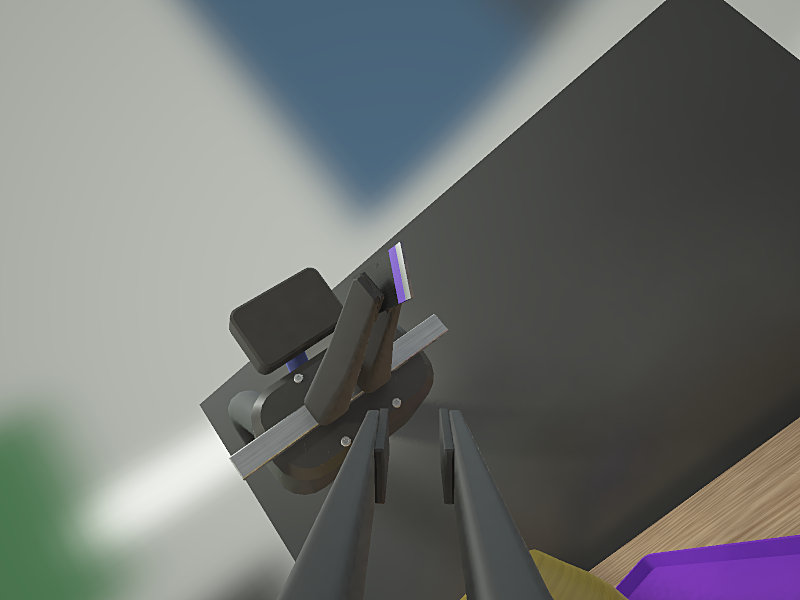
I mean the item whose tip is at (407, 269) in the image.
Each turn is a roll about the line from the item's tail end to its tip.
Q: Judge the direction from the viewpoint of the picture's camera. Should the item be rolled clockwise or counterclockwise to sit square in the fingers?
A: counterclockwise

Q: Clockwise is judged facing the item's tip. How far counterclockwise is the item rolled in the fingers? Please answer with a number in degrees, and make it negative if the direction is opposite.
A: -23
